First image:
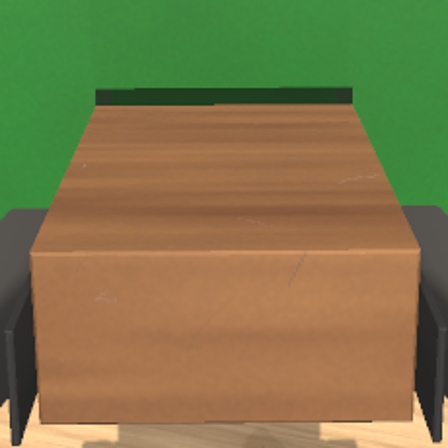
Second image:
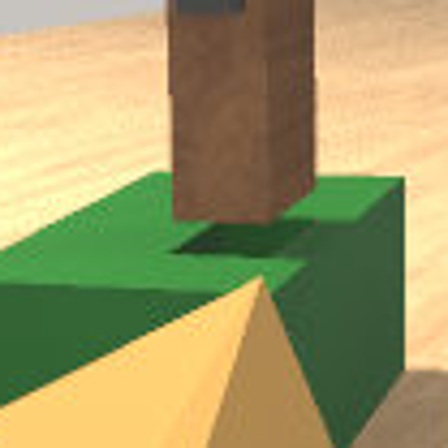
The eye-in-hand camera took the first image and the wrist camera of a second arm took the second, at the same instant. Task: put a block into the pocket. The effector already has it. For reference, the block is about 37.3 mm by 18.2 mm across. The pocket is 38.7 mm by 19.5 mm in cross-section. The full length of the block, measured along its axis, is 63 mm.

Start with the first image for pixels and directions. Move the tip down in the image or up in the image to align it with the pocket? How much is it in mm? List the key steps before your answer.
Tip at (224, 165), pocket at (224, 151)
Gap along the axis ≈ 6.0 mm
Pushed straight in, it lands at (224, 154)
Its miss has a component of 3.5 px down in the image
Scale that way ≈ 6.36 px/mm
Offset = 3.5 / 6.36 = 0.6 mm
Answer: 0.6 mm up

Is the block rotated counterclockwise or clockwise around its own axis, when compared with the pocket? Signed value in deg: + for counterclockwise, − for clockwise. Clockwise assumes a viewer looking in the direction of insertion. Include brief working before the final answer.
Across its tip, its midline runs from (98, 166) to (350, 164)
Matched to the pocket, that would run from (98, 166) to (350, 164)
So it's rolled about 0°
Answer: 0
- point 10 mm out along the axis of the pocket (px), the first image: (224, 168)
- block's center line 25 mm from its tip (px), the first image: (225, 217)
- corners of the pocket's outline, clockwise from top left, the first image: (95, 88), (352, 87), (349, 211), (100, 213)
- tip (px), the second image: (248, 204)
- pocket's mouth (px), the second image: (245, 235)
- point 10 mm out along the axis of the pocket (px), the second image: (244, 184)
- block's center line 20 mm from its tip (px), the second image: (245, 100)
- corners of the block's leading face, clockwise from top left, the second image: (172, 221), (229, 186), (317, 189), (269, 224)
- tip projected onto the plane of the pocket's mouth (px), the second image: (248, 235)
